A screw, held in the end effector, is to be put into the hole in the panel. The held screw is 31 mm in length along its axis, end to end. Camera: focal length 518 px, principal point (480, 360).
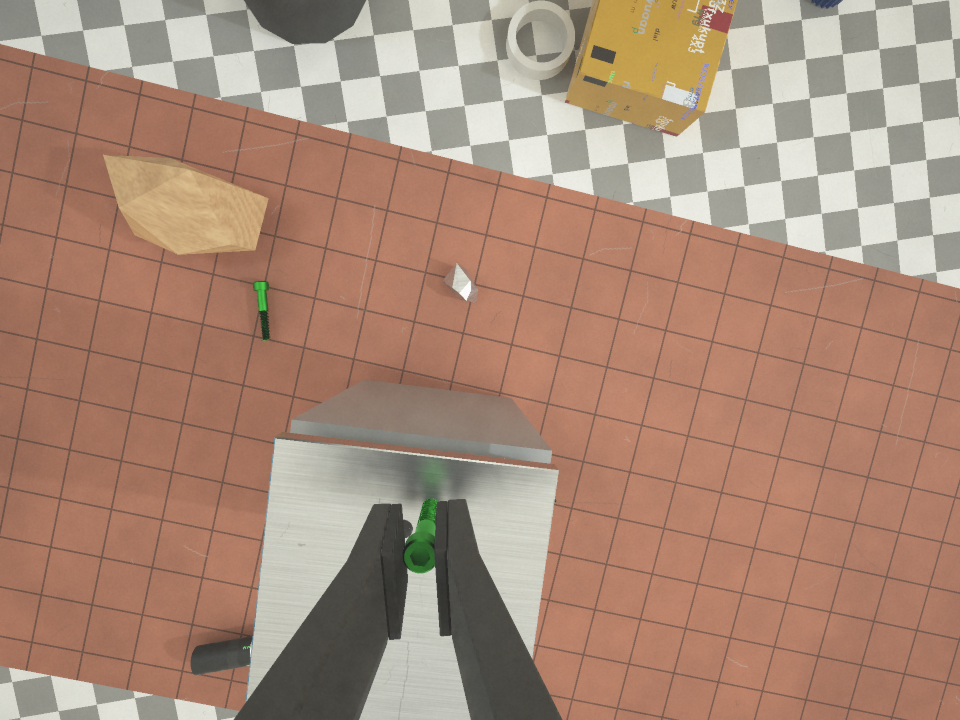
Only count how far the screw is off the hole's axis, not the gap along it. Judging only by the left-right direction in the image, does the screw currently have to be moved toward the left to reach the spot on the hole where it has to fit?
Yes
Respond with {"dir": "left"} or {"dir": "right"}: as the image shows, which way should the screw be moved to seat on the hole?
{"dir": "left"}
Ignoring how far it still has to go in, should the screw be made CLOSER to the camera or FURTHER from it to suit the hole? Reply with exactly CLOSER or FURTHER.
FURTHER
